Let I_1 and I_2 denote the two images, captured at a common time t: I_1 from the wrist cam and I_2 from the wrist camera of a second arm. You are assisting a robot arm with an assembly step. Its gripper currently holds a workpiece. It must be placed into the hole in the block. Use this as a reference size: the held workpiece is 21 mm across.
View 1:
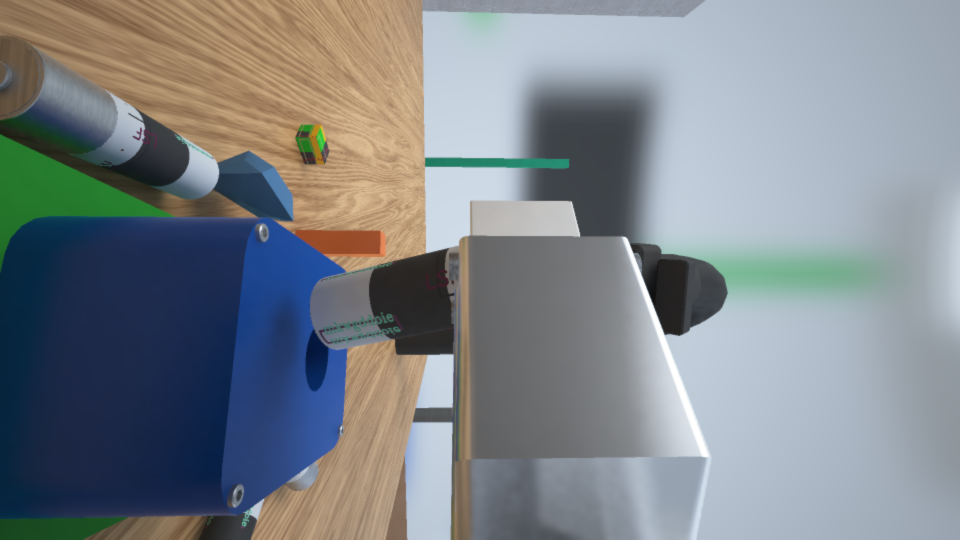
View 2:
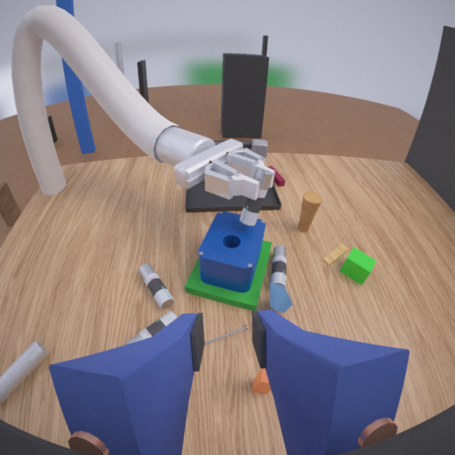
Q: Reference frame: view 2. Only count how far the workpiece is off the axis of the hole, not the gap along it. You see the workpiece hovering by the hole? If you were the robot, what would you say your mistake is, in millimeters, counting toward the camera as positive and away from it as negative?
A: -24.9 mm
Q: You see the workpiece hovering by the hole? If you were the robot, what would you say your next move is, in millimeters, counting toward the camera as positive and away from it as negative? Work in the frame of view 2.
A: +24.9 mm
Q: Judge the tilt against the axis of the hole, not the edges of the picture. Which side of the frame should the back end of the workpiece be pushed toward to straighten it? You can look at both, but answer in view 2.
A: Left
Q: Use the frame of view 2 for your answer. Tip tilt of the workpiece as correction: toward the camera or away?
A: As correction, the tip should be tilted 17° away from the camera.
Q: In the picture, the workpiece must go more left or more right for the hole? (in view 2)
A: More left
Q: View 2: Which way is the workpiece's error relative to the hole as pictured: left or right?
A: Right
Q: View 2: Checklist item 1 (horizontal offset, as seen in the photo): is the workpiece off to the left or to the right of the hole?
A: Right
